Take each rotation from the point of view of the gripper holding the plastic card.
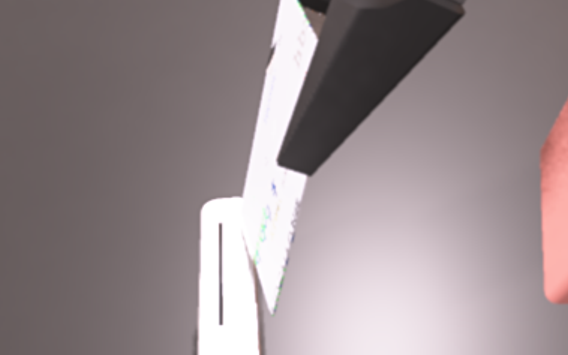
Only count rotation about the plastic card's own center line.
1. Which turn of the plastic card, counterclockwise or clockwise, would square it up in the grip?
Clockwise
